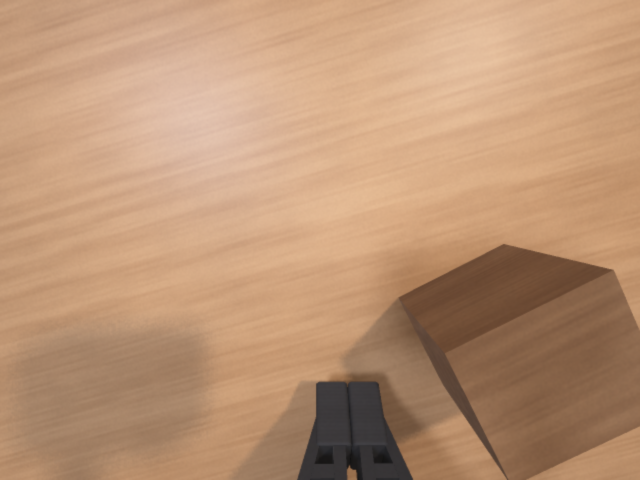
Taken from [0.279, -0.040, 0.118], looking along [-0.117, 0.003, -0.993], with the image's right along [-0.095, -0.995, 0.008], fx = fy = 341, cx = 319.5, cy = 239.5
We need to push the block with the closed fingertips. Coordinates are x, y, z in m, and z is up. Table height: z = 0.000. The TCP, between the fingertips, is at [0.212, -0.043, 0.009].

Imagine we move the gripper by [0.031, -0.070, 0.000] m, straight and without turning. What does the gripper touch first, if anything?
The block

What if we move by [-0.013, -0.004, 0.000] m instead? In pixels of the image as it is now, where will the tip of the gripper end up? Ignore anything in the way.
[361, 428]

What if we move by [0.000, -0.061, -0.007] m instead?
[511, 367]

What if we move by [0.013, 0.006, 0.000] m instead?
[324, 361]
